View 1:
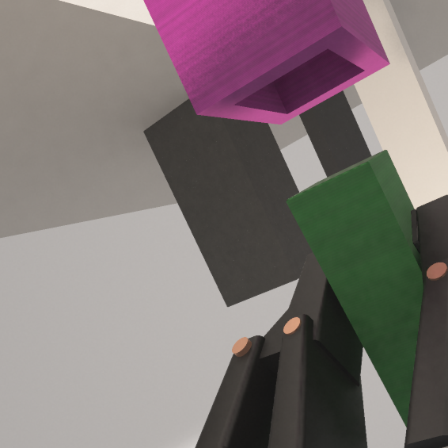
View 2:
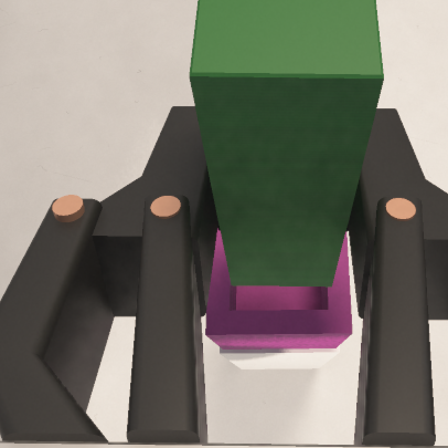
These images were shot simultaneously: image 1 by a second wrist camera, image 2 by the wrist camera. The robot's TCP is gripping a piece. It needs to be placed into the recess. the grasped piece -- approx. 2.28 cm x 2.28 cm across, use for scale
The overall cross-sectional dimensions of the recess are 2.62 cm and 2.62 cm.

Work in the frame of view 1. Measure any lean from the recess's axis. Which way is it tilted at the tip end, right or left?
left
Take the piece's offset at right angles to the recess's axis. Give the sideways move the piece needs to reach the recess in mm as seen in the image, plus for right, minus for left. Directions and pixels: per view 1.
+0.9 mm
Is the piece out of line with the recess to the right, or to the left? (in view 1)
left
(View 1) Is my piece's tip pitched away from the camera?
No.
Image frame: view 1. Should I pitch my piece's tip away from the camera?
Yes.
